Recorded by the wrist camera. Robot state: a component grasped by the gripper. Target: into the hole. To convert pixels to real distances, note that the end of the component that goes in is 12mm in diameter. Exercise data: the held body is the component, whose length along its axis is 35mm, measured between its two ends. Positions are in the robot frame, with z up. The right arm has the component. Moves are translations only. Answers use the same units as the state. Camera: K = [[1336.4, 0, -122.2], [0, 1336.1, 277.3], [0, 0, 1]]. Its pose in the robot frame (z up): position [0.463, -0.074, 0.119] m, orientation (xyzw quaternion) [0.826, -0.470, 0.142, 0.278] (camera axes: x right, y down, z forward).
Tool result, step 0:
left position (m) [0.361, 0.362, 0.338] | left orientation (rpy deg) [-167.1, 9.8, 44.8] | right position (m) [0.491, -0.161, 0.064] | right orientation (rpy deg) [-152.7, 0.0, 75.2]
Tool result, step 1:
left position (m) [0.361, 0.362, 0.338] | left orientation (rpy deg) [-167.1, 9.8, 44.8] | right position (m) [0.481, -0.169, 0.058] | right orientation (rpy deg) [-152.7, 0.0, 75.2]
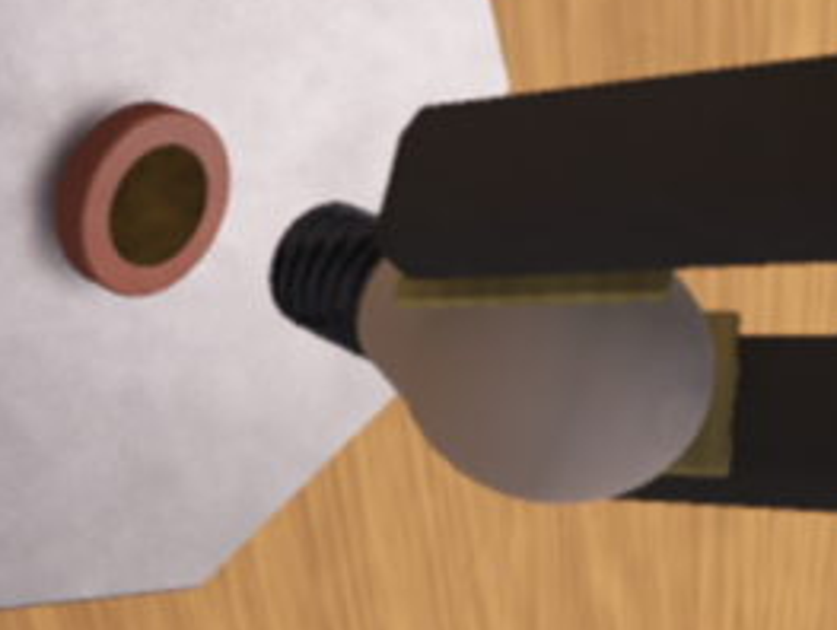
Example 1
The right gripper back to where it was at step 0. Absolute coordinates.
[0.491, -0.161, 0.064]

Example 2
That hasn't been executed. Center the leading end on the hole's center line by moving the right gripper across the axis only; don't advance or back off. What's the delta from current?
[-0.001, -0.002, 0.000]
